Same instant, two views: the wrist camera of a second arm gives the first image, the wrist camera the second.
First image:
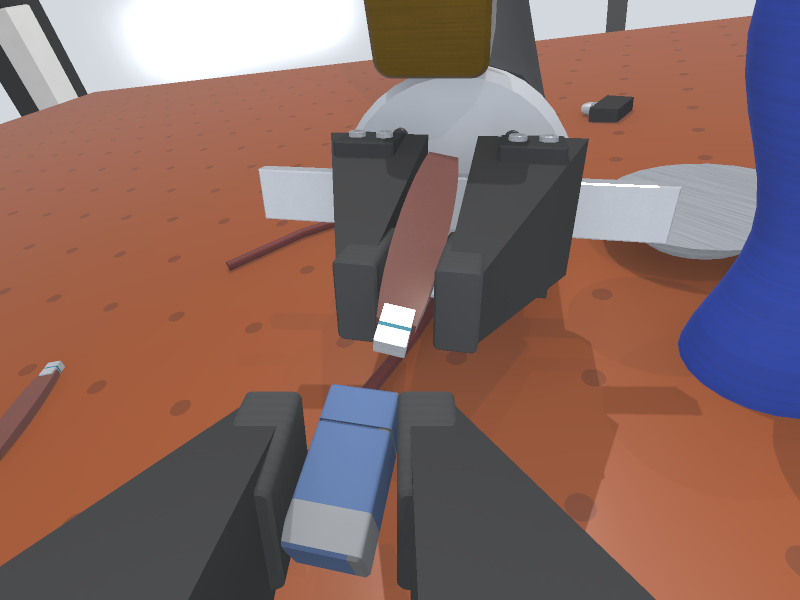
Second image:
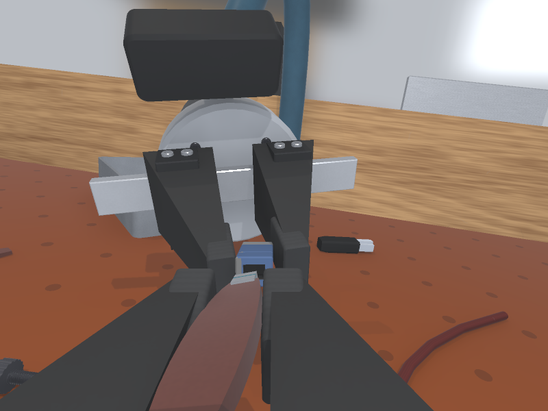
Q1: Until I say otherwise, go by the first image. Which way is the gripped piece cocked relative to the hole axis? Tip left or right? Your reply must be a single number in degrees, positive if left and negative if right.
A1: 1

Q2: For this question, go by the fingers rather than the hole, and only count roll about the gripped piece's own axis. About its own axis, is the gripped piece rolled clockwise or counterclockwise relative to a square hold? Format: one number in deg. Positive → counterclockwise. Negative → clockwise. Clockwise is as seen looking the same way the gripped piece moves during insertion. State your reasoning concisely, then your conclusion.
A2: Across its tip, its midline runs from (372, 345) to (405, 353)
Square in the fingers, that would run from (373, 347) to (405, 351)
So it's rolled about 10° counterclockwise
=> 10

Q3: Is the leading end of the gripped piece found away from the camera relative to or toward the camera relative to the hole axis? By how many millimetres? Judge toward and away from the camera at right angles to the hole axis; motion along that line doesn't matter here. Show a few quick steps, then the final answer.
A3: The first image: tip at (388, 349), hole at (368, 401)
The second image: tip at (247, 279), hole at (254, 272)
Let g be the gap along the axis, d the offset away from the first image's camera, and s the offset to the right in the first image
s ≈ 1.0 mm
In the first image it looks 9.6 mm out along the axis: 0.89 g - 0.45 d = 9.6
In the second image it looks 2.3 mm out along the axis: 0.29 g + 0.85 d + 0.43 s = 2.3
Solving: g = 10.1 mm, d = -1.3 mm
=> toward, 1.3 mm

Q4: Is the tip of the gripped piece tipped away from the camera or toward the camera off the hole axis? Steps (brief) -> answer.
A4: Tip at (388, 349)
50 mm back along its center line: (438, 173)
If it were straight, that would be at (433, 182)
The difference has a component of 10.5 px toward the camera
At about 3.51 px/mm, that's 10.5 / 3.51 = 3.0 mm
Its rear end leans asin(3.0 / 50) = 3° that way, so its tip points away from the camera
=> away

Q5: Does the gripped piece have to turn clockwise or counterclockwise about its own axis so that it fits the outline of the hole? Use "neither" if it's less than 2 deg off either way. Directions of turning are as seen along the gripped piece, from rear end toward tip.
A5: clockwise
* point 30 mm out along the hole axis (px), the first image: (404, 272)
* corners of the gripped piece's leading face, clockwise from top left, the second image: (235, 274), (256, 270), (259, 284), (237, 288)
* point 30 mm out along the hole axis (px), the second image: (245, 313)
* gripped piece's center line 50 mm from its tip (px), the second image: (199, 392)
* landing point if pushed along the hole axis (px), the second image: (249, 269)
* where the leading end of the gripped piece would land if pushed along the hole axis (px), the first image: (375, 399)
